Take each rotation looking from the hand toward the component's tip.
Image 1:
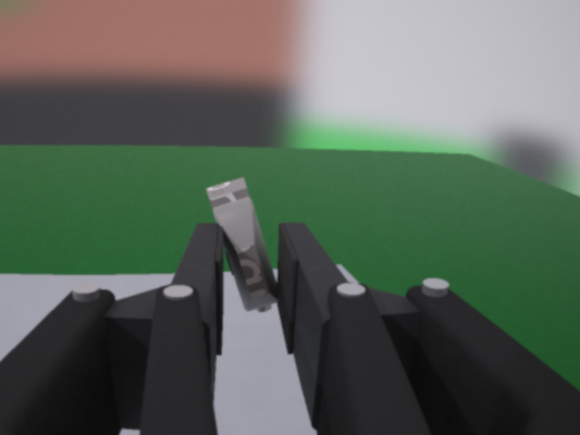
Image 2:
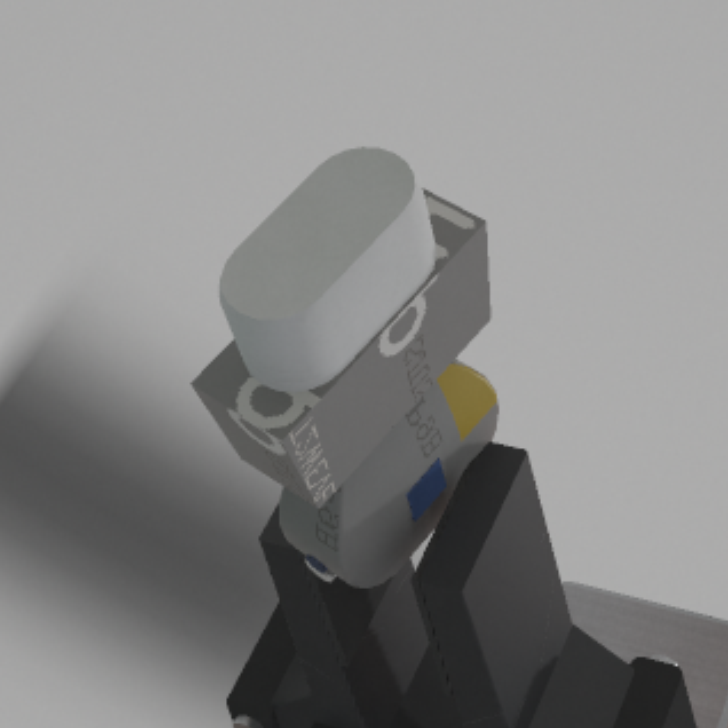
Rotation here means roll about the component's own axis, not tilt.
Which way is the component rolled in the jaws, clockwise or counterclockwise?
Counterclockwise
